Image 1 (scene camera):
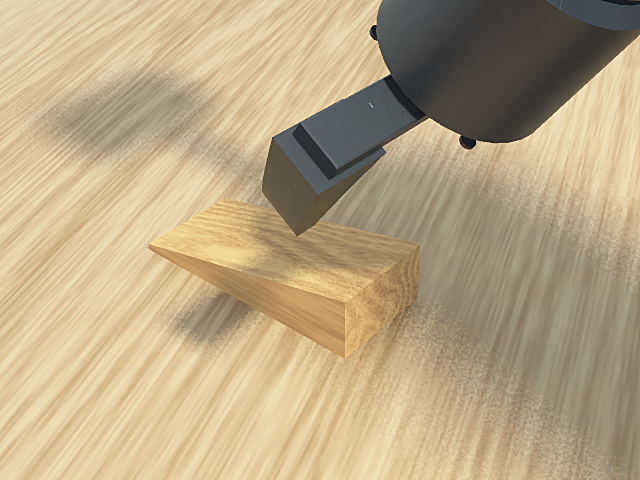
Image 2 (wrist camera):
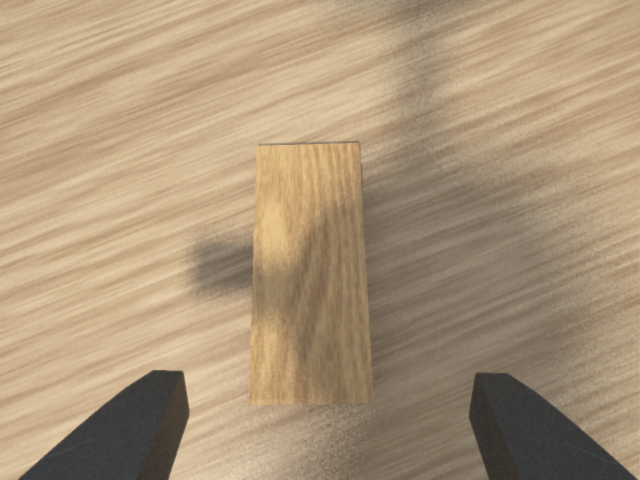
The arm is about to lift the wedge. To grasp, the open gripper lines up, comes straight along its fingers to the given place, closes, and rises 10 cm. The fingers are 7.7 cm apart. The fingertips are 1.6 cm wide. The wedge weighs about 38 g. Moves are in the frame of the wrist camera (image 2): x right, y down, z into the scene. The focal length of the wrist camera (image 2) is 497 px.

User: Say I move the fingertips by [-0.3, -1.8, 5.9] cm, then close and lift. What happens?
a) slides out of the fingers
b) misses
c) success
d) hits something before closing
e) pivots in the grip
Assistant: c

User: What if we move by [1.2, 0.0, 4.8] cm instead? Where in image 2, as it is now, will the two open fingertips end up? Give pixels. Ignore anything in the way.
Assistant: [253, 351] and [463, 353]

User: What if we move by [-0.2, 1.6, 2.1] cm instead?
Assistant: [198, 422] and [444, 424]

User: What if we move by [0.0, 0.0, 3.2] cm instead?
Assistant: [212, 362] and [442, 364]

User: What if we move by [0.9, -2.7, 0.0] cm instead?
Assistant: [220, 290] and [505, 292]

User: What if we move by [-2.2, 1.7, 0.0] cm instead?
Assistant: [105, 453] and [389, 456]

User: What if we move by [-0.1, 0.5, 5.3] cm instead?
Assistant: [221, 363] and [425, 364]

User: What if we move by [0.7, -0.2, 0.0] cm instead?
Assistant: [211, 386] and [497, 388]
